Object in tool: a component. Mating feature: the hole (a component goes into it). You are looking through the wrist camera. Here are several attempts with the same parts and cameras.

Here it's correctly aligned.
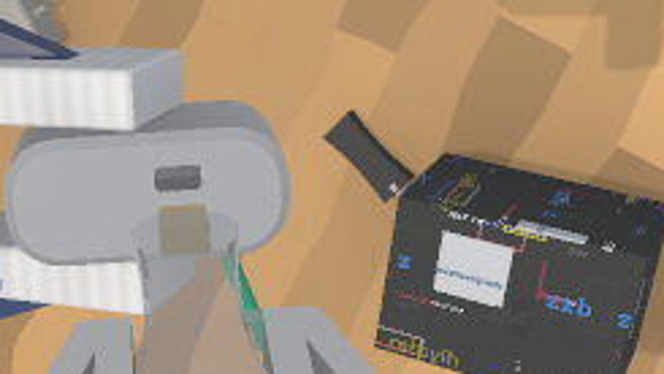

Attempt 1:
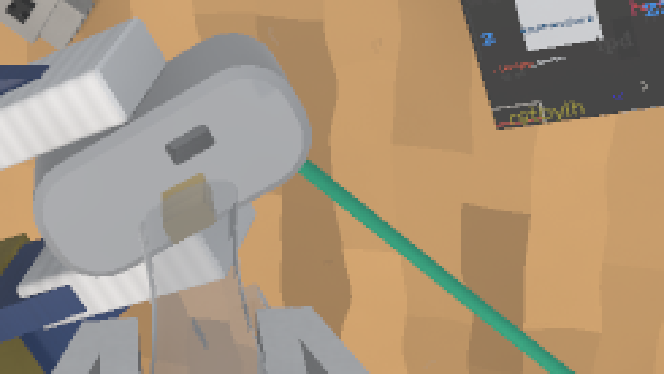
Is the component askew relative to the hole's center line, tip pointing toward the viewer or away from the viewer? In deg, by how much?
1° away
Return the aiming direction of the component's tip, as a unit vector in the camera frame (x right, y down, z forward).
[-0.01, -0.40, 0.92]
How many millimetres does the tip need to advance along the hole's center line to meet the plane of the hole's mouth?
12.8 mm

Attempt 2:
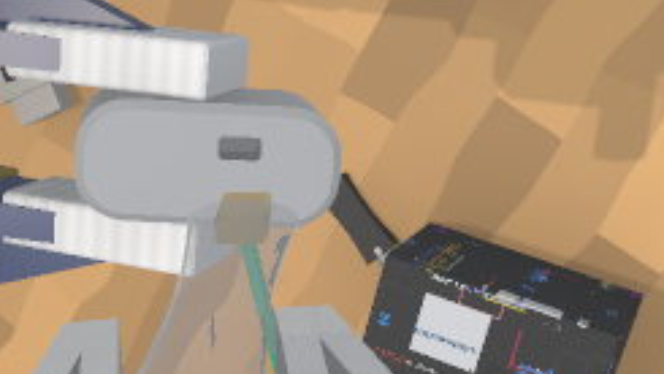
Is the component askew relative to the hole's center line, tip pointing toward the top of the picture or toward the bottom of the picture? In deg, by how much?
6° up
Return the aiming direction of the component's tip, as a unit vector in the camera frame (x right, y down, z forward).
[0.16, -0.36, 0.92]
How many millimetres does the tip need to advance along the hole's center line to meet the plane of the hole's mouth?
Hard to tell from nearly end-on: roughly 14 to 32 mm. A side view would settle it.

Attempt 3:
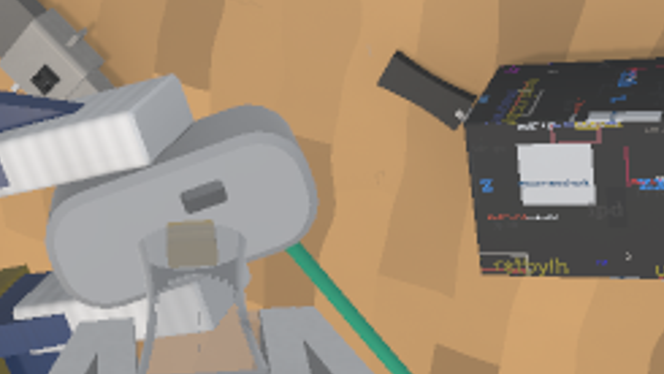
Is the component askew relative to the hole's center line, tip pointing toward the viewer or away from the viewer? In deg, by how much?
4° away
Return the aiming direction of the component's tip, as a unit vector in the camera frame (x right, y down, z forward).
[0.01, -0.27, 0.96]
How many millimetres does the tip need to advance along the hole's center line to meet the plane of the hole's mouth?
19.3 mm

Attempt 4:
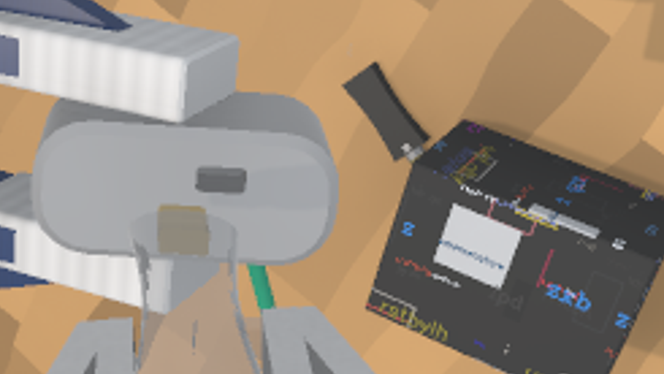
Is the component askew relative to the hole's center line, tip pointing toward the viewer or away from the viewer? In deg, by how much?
5° away
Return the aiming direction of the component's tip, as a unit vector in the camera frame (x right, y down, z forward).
[-0.01, -0.32, 0.95]
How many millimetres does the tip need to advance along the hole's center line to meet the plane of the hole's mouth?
5.1 mm

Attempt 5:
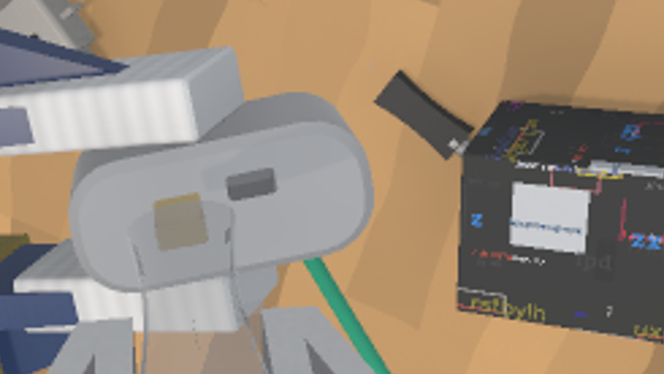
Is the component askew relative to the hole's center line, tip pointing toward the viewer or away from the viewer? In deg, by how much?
1° toward
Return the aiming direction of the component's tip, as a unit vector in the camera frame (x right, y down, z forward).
[-0.03, -0.35, 0.94]
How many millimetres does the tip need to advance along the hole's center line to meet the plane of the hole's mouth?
5.2 mm
